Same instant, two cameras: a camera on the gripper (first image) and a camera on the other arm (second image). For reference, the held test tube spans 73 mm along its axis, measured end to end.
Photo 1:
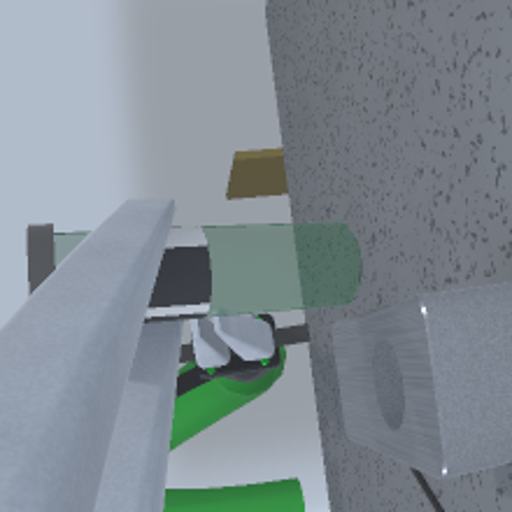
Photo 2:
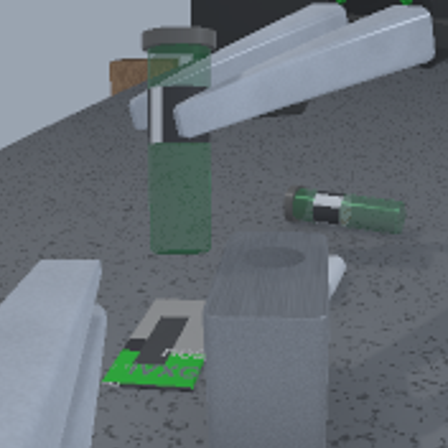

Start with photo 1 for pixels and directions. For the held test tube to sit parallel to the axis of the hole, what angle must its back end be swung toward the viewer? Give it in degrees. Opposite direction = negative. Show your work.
If it were straight, the held test tube would be seen about 75° from end-on
It's seen about 62° from end-on
Its back end leans 75 - 62 = 13° toward the viewer, so its leading end points away from the viewer
Answer: -13
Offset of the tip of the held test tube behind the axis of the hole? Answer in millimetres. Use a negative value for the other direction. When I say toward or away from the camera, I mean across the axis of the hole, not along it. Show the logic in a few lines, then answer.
Photo 1: leading end at [343, 263], hole at [387, 384]
Photo 2: leading end at [181, 252], hole at [273, 257]
Let g be the gap along the axis, d the offset away from photo 1's camera, and s the offset downward in photo 1
s ≈ -29.9 mm
In photo 1 it looks 5.8 mm out along the axis: 0.95 g + 0.3 d + 0.03 s = 5.8
In photo 2 it looks 2.0 mm out along the axis: 0.94 g - 0.33 d - 0.03 s = 2.0
Solving: g = 4.3 mm, d = 8.8 mm
Answer: 8.8
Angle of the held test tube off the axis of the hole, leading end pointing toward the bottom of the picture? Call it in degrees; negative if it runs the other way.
1
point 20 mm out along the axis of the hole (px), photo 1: [303, 397]
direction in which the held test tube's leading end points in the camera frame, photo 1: [0.91, -0.06, 0.41]
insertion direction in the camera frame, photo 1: [0.98, -0.11, 0.19]
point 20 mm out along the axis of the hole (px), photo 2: [272, 200]
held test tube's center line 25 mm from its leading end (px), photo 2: [179, 177]
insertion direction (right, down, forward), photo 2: [0.01, 0.91, 0.42]
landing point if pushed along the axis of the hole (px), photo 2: [181, 264]
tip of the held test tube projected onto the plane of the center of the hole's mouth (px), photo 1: [359, 261]
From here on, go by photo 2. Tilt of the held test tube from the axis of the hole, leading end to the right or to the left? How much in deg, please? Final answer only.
1° left
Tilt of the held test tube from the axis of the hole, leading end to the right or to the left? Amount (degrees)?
1° left
